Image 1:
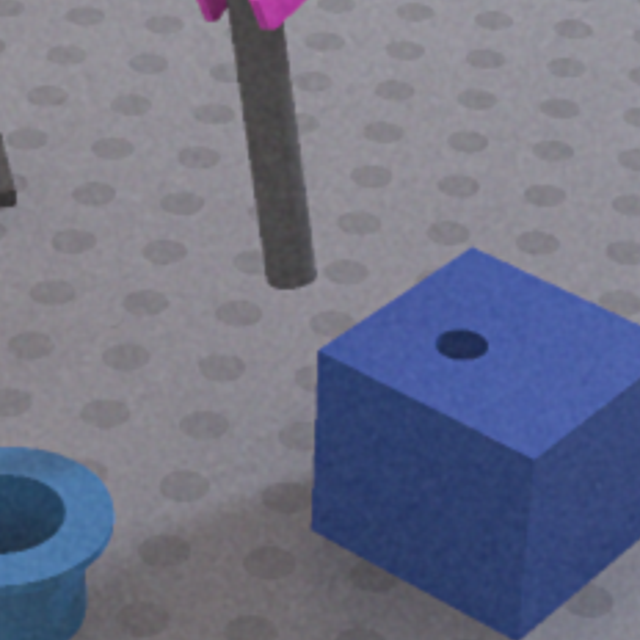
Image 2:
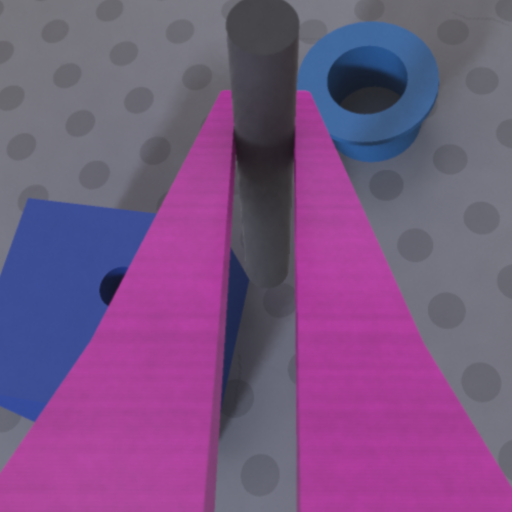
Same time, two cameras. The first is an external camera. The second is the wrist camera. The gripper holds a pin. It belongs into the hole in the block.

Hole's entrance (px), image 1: [461, 344]
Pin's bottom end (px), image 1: [291, 276]
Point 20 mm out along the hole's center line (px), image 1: [469, 239]
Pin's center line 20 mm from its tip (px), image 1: [276, 166]
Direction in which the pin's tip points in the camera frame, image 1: [0.09, 0.87, 0.48]
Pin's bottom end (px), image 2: [267, 267]
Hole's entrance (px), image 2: [120, 287]
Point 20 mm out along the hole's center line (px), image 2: [84, 251]
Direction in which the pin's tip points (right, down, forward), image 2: [-0.02, 0.50, 0.87]
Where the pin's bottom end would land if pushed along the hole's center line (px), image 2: [270, 272]
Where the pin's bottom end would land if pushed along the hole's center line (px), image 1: [291, 292]
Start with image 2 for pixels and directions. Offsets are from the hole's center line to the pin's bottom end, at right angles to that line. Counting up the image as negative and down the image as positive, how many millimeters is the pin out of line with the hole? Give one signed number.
-1.3 mm
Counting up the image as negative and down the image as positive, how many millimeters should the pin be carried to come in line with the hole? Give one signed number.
+1.3 mm
